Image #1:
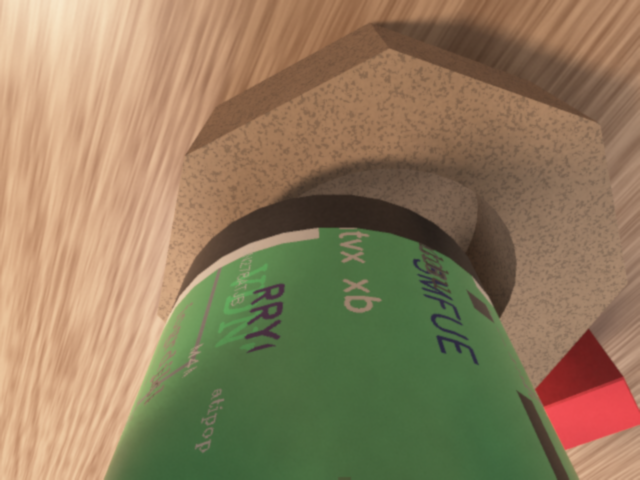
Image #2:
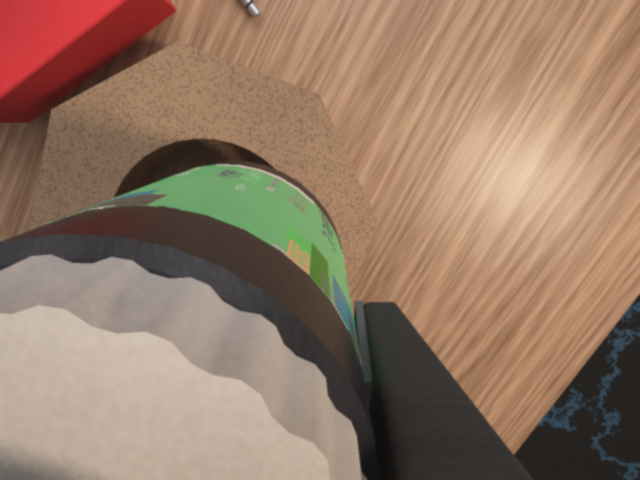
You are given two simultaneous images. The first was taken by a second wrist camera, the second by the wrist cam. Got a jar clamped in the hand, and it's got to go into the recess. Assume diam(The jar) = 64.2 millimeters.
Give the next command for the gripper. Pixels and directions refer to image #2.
Move the jar 13.0 mm left and 4.3 mm up in the image. Then push it straight in.

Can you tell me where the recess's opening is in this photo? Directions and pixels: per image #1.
[380, 291]

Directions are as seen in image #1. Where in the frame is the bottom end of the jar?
[330, 321]

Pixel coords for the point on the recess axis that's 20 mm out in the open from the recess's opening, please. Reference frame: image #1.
[391, 351]

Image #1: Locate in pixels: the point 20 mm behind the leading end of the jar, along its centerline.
[333, 398]

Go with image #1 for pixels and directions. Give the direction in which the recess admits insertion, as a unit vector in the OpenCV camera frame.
[-0.01, -0.54, 0.84]

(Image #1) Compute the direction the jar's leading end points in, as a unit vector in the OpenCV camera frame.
[-0.01, -0.54, 0.84]

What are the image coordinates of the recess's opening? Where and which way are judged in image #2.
[207, 239]

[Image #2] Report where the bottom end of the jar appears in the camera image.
[239, 264]

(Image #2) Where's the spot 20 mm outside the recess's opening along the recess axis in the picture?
[191, 256]

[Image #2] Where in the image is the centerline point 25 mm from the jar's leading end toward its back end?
[222, 295]

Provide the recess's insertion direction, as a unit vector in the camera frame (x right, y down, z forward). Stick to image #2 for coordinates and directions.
[0.00, -0.26, 0.97]

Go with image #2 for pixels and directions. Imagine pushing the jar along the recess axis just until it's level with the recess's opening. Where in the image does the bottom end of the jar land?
[246, 251]

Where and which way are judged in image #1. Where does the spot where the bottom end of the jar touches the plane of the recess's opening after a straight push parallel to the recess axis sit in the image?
[328, 279]

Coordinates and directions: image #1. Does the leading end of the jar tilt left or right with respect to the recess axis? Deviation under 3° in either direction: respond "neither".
neither
